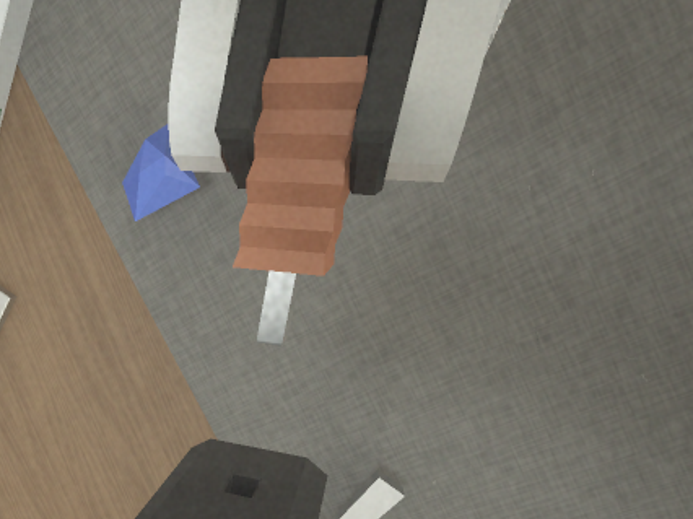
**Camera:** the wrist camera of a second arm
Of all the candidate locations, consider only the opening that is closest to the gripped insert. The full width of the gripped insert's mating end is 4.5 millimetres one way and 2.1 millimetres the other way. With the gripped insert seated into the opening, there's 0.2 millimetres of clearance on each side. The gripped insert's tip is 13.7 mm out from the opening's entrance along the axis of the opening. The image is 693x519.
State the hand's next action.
It's lined up and straight, so slide it straight in.
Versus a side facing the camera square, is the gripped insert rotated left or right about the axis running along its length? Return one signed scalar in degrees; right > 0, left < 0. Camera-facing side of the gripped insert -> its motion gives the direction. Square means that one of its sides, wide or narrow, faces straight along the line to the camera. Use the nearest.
-6
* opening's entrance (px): (242, 484)
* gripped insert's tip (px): (272, 339)
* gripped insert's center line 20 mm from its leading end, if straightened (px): (326, 63)
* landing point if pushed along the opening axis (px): (244, 484)
